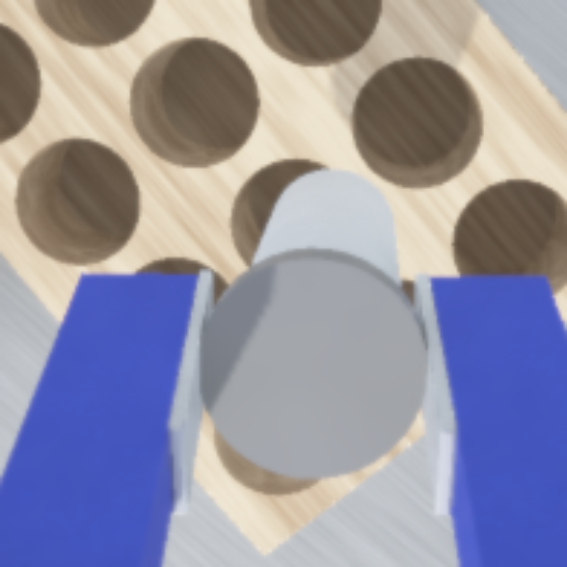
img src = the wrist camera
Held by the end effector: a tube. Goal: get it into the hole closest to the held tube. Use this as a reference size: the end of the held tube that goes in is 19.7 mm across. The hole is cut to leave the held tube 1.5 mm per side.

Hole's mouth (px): [295, 223]
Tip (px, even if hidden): [332, 229]
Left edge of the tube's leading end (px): [277, 229]
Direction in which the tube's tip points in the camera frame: [0.05, -0.12, 0.99]
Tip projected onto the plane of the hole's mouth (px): [336, 212]

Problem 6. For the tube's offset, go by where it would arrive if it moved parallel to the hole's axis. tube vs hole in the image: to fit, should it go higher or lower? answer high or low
low

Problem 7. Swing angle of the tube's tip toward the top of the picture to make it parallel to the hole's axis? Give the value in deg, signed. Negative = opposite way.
-2

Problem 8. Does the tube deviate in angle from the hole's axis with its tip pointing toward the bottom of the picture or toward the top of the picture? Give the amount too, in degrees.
Up, 2 deg

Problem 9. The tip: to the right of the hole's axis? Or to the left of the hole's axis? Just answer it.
Right

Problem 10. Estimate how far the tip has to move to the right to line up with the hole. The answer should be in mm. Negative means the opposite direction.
-6.9
